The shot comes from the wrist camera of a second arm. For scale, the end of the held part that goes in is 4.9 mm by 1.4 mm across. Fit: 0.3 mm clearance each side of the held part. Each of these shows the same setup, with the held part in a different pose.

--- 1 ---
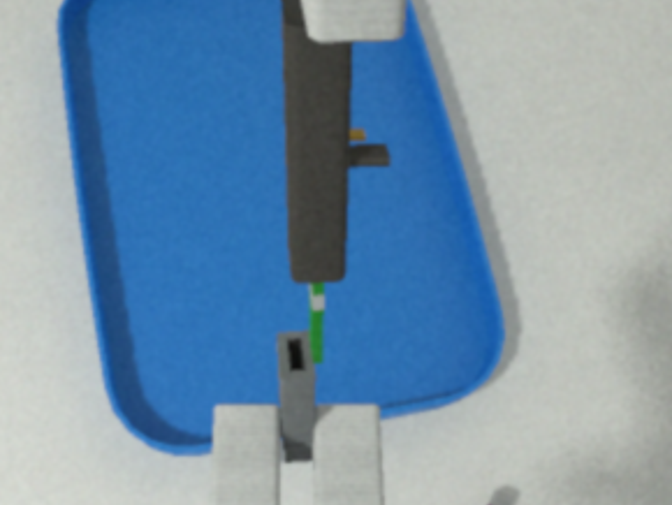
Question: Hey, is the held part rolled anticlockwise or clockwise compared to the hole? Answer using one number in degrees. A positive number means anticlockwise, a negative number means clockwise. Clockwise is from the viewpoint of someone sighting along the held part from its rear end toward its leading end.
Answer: 0
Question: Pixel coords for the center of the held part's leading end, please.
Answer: (316, 352)
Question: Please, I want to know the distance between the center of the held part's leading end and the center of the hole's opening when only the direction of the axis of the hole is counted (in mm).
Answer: 1.4 mm

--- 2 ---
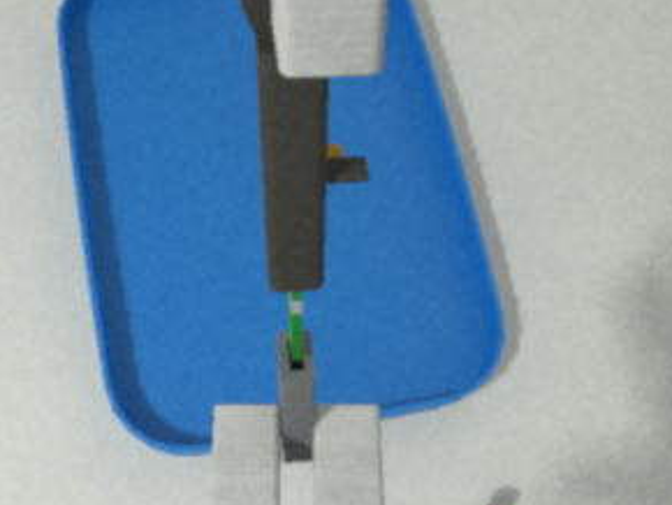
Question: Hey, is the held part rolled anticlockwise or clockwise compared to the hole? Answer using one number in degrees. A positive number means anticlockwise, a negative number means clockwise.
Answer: 0
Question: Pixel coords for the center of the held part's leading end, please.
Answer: (295, 348)
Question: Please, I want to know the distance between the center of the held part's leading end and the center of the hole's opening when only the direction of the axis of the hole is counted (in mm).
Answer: 1.5 mm

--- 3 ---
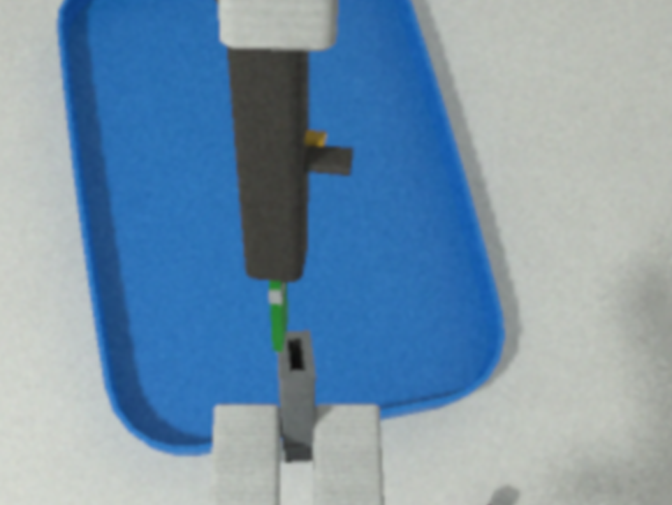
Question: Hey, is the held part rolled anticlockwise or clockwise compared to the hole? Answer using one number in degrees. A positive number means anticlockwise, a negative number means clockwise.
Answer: -13
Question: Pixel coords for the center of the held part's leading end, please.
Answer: (280, 339)
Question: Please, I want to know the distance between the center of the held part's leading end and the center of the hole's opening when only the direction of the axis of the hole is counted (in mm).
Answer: 6.2 mm

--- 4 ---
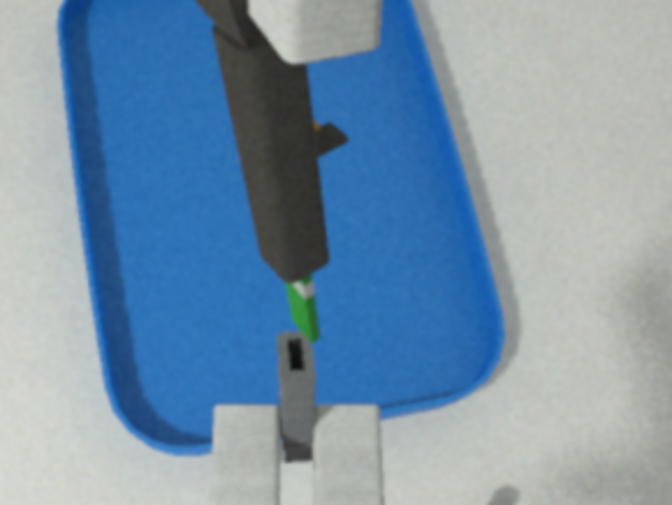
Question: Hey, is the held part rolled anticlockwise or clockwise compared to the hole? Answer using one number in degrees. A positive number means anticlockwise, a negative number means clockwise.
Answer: 29
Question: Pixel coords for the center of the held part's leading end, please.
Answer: (306, 331)
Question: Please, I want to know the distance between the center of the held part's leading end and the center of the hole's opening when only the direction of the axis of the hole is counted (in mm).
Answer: 2.5 mm

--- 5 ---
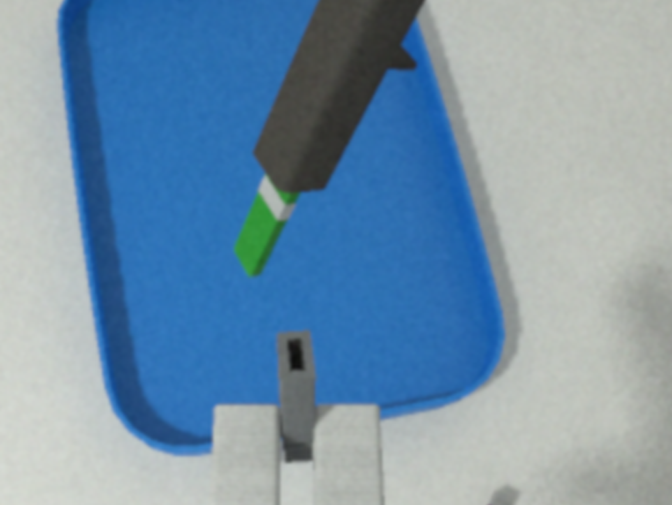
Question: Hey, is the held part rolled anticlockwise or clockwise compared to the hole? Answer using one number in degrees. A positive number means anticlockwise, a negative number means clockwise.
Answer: 23
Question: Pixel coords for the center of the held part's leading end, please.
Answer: (245, 264)
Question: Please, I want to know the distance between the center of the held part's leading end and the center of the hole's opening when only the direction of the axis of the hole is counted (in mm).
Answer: 18.4 mm

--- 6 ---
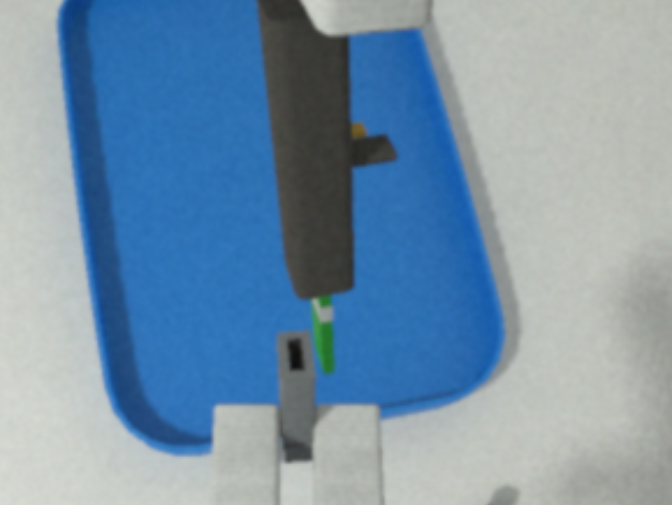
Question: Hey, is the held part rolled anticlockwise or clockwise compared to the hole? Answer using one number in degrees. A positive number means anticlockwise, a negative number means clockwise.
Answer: 8
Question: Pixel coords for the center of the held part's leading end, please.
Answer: (324, 361)
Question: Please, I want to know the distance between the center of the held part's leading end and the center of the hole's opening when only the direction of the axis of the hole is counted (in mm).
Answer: 8.6 mm

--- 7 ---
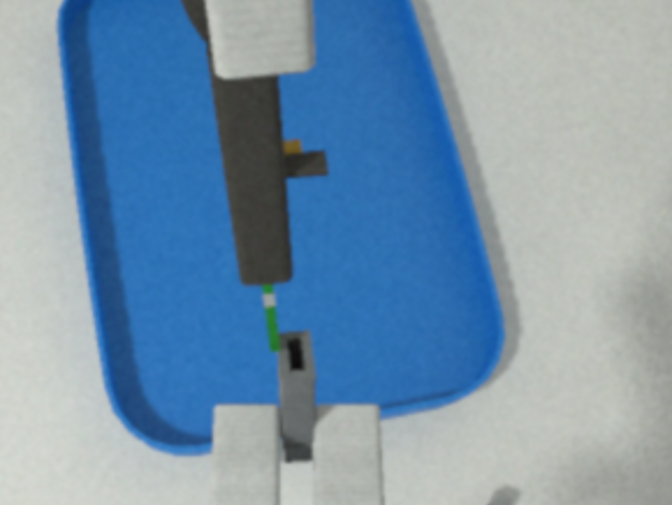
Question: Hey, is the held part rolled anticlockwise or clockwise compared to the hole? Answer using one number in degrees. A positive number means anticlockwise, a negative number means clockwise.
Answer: 0
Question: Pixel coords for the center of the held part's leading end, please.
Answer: (274, 340)
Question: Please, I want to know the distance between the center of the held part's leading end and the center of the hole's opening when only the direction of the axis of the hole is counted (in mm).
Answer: 0.2 mm
